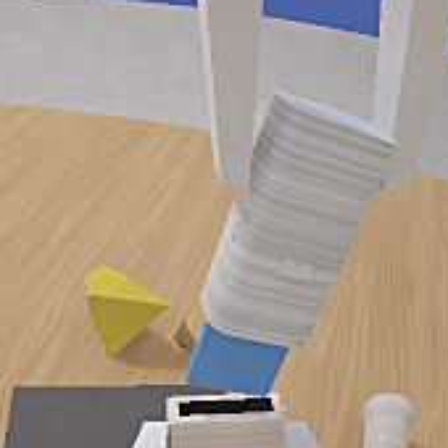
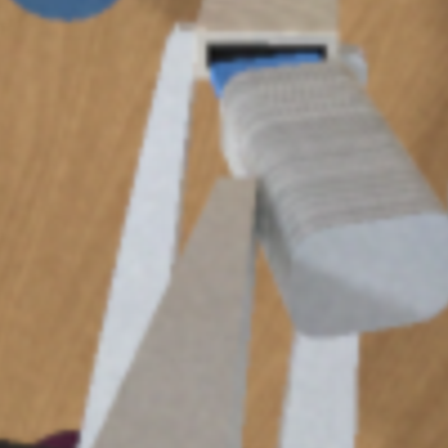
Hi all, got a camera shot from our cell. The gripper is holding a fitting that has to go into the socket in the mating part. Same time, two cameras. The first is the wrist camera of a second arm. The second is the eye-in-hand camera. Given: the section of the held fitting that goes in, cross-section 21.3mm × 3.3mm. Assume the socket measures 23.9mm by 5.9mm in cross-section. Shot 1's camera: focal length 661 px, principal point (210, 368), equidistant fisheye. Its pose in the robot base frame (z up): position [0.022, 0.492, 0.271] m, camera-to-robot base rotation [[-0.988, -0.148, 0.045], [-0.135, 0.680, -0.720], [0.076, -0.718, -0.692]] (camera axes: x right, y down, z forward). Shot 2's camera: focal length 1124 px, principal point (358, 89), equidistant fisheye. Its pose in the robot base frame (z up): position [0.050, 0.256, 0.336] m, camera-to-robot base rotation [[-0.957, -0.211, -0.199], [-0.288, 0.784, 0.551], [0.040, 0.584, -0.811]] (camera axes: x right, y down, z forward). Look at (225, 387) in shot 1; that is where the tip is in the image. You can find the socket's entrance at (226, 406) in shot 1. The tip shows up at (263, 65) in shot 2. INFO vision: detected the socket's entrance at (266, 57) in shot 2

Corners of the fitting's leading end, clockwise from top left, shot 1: (186, 376), (262, 390), (264, 397), (187, 384)
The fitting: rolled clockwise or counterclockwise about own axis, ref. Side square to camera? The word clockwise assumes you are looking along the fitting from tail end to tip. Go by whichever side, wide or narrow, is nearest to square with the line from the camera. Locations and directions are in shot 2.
Clockwise
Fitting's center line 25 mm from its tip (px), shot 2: (295, 126)
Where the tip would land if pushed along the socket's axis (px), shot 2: (265, 54)
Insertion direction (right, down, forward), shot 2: [-0.02, -0.44, 0.90]
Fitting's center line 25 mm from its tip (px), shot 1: (260, 302)
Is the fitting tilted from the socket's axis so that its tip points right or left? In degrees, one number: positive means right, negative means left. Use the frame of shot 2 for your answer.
-16.0
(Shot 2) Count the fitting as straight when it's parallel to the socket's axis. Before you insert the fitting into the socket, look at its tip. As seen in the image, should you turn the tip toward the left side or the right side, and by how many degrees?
The right side, 16.0 degrees
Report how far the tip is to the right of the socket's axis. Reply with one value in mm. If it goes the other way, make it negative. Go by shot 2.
-0.3
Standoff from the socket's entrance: 5.5 mm
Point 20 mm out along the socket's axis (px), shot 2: (260, 102)
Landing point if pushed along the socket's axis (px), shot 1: (224, 405)
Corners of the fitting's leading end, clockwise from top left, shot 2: (212, 64), (314, 52), (314, 67), (213, 78)
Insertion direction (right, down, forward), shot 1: [-0.03, 0.82, 0.57]
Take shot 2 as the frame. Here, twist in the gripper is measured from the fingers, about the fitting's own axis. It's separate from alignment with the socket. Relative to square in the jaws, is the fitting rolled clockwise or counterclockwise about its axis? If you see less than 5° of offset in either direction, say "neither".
neither
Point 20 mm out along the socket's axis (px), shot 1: (230, 338)
